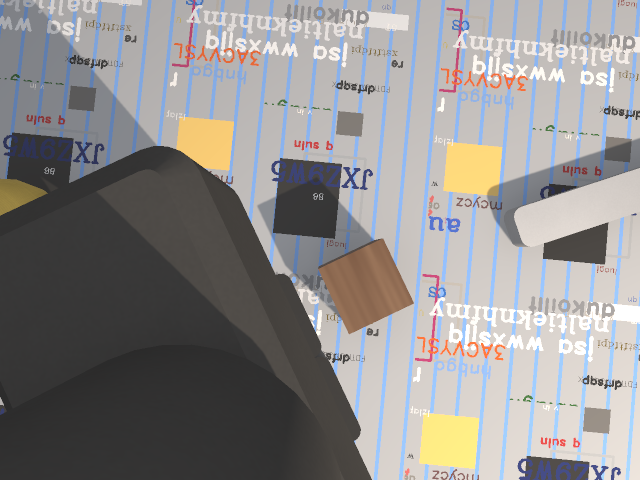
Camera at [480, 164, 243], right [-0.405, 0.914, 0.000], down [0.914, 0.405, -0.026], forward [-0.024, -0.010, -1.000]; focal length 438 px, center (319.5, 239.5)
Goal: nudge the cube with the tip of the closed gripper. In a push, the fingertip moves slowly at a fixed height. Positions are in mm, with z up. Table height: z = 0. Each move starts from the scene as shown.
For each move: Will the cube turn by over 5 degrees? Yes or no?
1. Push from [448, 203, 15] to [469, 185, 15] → Yes
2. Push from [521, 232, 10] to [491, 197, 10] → No
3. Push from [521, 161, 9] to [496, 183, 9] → No
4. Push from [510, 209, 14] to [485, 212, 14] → Yes
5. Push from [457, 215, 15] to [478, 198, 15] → No
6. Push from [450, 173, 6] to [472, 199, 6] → Yes
